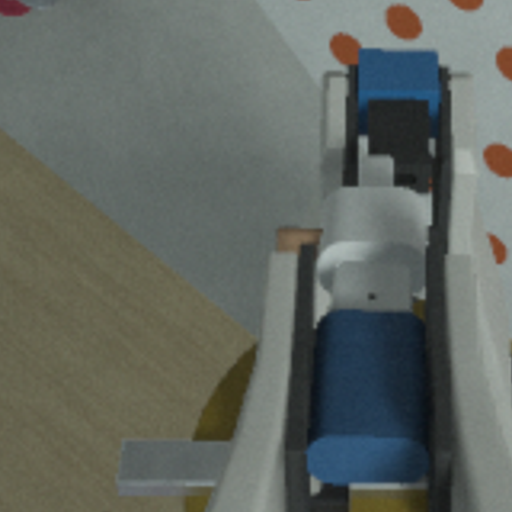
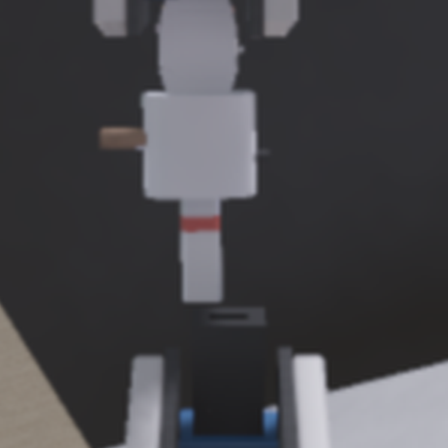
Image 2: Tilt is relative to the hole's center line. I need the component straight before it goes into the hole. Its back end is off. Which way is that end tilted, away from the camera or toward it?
Away from the camera.
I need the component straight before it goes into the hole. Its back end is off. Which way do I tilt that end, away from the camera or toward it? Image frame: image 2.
Toward the camera.
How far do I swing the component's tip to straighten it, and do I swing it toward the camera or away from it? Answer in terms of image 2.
9°, away from the camera
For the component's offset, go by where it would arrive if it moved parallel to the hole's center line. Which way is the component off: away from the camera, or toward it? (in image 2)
away
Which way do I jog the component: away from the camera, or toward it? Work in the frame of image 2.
toward
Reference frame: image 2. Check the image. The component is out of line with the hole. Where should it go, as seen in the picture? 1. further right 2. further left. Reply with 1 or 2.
1
